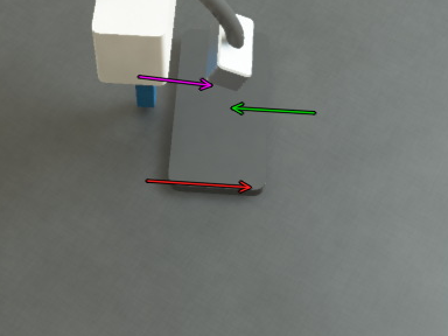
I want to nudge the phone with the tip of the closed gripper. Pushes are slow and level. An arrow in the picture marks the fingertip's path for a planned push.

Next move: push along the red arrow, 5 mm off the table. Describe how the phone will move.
It slides, and turns counterclockwise by about 35° (seen from above).

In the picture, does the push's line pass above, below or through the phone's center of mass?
Below it

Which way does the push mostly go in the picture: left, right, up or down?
right

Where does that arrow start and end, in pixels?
From (147, 180) to (249, 187)
